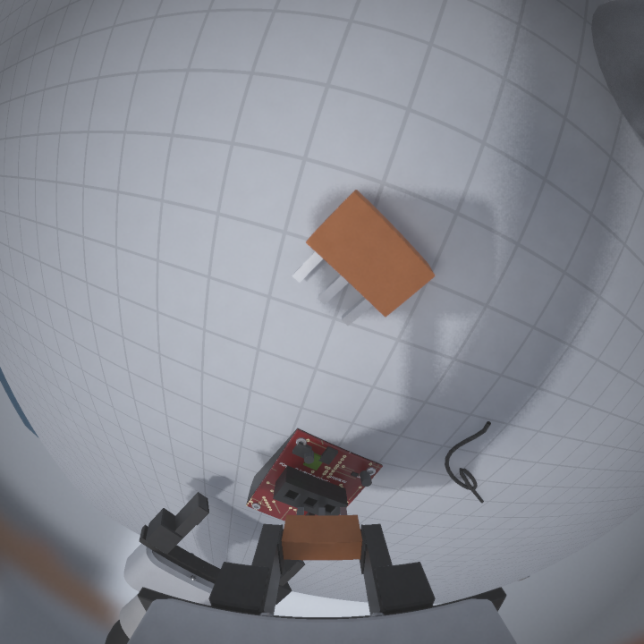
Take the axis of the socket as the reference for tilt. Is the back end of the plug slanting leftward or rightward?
It slants leftward.

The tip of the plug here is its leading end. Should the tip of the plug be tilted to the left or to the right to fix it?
The tip should be tilted to the left.

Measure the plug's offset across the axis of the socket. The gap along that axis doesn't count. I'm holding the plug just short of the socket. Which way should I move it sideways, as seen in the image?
Left.

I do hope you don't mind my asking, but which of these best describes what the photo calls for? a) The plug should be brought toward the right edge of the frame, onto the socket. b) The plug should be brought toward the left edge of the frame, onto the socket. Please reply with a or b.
b

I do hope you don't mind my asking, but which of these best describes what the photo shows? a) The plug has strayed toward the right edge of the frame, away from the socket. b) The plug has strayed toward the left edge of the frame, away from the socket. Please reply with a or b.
a

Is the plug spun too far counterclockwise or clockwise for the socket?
Counterclockwise

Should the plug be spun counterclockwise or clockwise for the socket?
Clockwise

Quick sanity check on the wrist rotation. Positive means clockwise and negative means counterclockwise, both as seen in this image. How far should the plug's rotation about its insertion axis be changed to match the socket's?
30°

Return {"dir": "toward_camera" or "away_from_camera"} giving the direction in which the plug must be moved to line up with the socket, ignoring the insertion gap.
{"dir": "toward_camera"}

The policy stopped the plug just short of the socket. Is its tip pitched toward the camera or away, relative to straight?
Its tip is pitched away from the camera.

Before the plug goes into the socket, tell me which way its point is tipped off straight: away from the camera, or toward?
Away

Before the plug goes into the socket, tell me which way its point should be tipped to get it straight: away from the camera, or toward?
Toward
